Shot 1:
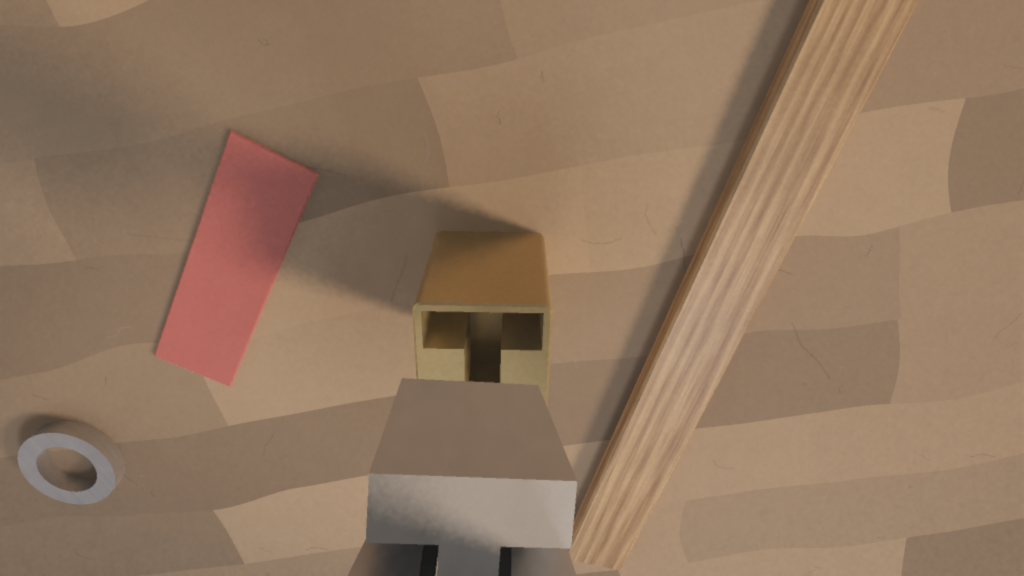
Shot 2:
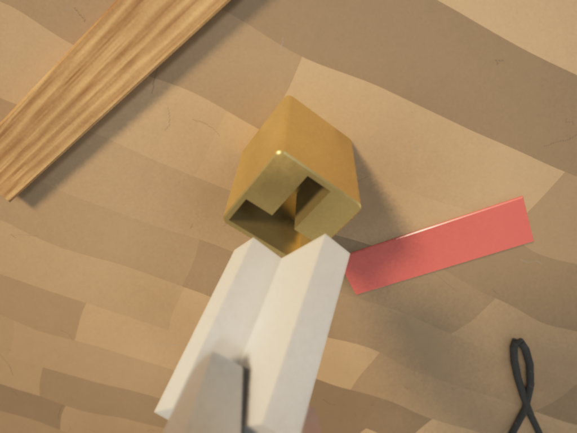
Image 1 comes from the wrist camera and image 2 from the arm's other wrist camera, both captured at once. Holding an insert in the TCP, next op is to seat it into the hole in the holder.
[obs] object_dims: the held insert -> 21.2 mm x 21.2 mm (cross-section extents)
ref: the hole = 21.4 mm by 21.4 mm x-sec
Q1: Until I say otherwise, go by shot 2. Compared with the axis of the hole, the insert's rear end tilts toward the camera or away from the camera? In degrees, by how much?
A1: Away, 13.2°
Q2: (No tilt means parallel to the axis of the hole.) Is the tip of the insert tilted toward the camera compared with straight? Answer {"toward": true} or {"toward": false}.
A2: {"toward": true}
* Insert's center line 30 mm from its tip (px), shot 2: x=249, y=410
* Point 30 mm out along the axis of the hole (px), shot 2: x=283, y=308
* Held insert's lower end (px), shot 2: x=302, y=262
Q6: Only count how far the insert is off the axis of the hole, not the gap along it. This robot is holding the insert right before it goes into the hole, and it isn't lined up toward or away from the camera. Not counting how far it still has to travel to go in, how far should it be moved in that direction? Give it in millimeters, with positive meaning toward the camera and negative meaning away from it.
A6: -2 mm
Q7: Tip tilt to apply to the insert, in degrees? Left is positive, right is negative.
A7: +14.0°
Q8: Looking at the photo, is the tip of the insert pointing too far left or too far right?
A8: It's pointing too far right.
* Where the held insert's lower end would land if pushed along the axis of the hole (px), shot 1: x=473, y=378
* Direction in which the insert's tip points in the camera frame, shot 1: [-0.08, -0.14, 0.99]
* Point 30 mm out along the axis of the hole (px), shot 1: x=472, y=482
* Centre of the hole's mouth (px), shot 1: x=482, y=363
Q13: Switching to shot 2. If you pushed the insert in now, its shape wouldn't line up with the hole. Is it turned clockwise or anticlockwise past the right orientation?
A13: It's turned clockwise past it.
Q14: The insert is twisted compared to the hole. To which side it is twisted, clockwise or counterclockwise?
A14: Clockwise
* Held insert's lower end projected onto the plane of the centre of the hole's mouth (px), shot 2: x=304, y=209
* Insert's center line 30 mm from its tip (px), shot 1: x=467, y=551
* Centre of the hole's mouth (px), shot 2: x=290, y=214
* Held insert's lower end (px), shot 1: x=466, y=446
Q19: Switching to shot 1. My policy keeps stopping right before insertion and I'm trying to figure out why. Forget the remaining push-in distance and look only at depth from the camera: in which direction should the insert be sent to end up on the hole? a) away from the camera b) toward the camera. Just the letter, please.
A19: b
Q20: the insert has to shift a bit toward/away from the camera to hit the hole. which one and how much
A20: toward, 3 mm
